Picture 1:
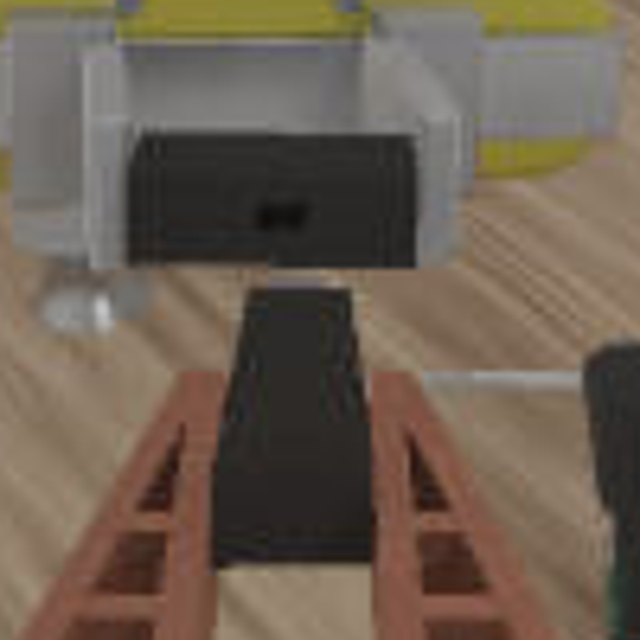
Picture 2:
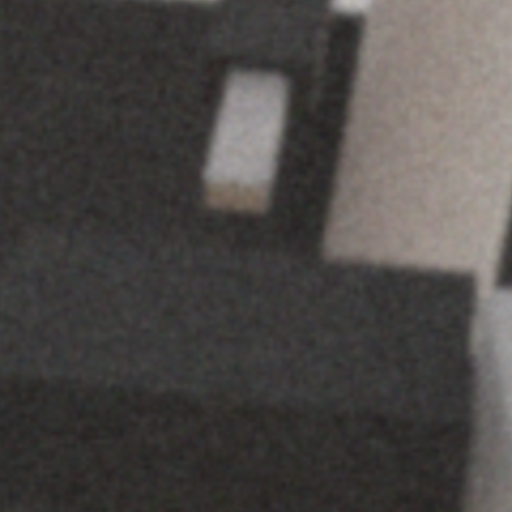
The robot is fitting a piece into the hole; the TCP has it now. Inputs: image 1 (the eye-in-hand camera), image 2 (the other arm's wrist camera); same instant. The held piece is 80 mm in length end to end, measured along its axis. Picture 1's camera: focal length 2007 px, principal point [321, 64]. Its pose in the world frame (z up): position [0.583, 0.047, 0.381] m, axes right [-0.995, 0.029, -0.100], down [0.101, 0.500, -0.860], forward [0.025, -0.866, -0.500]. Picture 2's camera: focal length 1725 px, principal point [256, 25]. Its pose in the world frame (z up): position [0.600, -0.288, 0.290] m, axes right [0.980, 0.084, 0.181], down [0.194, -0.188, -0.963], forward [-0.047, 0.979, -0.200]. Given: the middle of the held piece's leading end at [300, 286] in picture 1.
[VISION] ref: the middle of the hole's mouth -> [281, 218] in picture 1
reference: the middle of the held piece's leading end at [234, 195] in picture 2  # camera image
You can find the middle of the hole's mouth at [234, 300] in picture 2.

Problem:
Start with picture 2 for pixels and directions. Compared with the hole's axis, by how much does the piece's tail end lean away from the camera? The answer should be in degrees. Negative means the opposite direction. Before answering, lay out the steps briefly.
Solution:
Tip at [234, 195]
20 mm back along its center line: [263, 66]
If it were straight, that would be at [262, 90]
The difference has a component of 24.5 px nearer to the camera
At about 8.74 px/mm, that's 24.5 / 8.74 = 2.8 mm
Its tail end leans asin(2.8 / 20) = 8° that way, so its tip points further from the camera
Answer: -8
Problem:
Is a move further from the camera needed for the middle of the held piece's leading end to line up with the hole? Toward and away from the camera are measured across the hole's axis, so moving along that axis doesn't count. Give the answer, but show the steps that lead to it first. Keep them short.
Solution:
Picture 2: tip at [234, 195], hole at [234, 300]
Picture 1: tip at [300, 286], hole at [281, 218]
Let g be the gap along the axis, d the offset away from picture 2's camera, and s the offset to the right in picture 2
s ≈ -2.2 mm
In picture 2 it looks 9.1 mm out along the axis: 0.59 g - 0.81 d - 0.01 s = 9.1
In picture 1 it looks 7.7 mm out along the axis: 0.32 g + 0.92 d + 0.21 s = 7.7
Solving: g = 18.7 mm, d = 2.4 mm
Answer: no
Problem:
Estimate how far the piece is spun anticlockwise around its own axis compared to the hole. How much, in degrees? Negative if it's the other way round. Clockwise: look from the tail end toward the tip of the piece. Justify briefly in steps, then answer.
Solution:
Across its tip, its midline runs from [204, 192] to [265, 199]
Matched to the hole, that would run from [204, 192] to [265, 198]
So it's rolled about 1° anticlockwise
Answer: 1
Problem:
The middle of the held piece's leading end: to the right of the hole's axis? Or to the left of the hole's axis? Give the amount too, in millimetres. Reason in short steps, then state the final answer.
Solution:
Tip at [234, 195], hole at [234, 300]
Gap along the axis ≈ 18.5 mm
Pushed straight in, it lands at [202, 316]
Its miss has a component of 26.9 px to the left
Scale that way ≈ 12.43 px/mm
Offset = 26.9 / 12.43 = 2.2 mm
Answer: left, 2.2 mm
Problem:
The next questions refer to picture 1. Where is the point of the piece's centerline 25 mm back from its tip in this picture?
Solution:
[298, 339]
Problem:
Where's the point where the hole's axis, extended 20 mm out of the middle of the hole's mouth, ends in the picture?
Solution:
[277, 274]
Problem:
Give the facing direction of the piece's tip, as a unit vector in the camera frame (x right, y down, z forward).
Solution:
[0.00, -0.11, 0.99]
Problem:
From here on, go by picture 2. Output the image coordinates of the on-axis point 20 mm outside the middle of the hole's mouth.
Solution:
[265, 171]
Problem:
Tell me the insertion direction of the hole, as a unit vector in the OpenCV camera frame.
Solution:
[-0.13, 0.44, -0.89]
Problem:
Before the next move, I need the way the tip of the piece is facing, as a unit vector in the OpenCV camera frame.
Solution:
[-0.13, 0.56, -0.82]
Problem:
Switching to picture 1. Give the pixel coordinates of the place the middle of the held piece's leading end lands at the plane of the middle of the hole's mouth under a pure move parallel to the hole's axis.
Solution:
[301, 233]
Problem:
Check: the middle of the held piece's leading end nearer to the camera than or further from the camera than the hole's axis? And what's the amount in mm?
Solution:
further, 1.8 mm
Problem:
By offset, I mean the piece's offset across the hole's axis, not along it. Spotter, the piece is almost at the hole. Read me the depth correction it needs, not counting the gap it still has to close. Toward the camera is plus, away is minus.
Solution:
+1.8 mm
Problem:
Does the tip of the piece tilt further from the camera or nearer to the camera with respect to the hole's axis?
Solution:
further
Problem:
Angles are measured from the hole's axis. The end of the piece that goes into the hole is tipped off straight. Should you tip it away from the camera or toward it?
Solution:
toward
